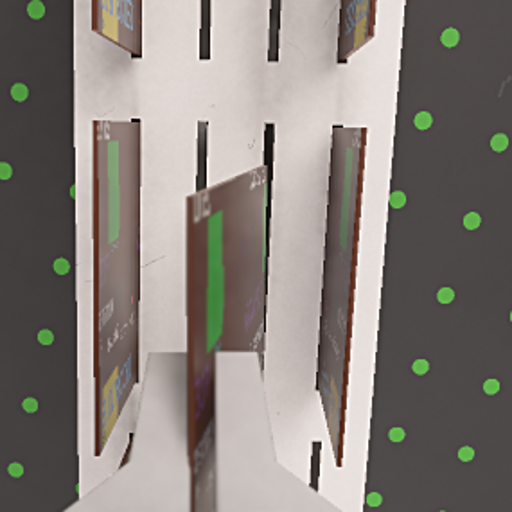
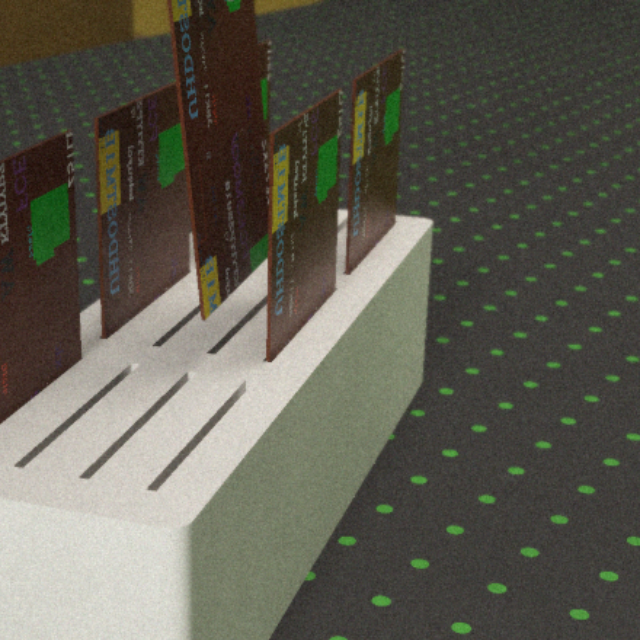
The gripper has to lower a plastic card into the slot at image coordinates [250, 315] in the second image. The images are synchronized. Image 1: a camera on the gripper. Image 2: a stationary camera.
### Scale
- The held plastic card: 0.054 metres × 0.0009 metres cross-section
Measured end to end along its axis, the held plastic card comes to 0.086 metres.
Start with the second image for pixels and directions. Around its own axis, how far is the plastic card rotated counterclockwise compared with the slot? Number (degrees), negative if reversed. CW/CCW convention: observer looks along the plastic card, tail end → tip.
2
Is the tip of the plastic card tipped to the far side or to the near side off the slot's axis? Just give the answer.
Near side
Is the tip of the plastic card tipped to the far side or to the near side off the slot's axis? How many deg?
2° to the near side
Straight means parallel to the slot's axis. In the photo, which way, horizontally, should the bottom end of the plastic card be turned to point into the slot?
Left
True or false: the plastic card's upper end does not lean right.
true
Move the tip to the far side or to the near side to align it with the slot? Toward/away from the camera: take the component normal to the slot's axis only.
Far side
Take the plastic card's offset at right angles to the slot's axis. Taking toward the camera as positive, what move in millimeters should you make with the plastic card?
-7 mm
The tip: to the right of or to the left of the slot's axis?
Left
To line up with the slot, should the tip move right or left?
Right
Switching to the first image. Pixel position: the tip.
[262, 304]
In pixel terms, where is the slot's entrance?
[263, 260]
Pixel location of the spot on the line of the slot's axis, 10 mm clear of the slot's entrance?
[264, 267]
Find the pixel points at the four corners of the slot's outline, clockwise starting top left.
[264, 124], [275, 124], [262, 387], [253, 386]
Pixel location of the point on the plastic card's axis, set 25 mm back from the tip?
[248, 328]
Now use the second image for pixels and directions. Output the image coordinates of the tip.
[241, 283]
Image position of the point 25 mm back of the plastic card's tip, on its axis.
[231, 179]
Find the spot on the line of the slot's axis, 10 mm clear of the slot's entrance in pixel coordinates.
[251, 276]
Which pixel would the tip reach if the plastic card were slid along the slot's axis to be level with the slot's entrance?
[240, 324]
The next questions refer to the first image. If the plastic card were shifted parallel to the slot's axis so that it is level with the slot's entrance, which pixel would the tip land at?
[262, 295]
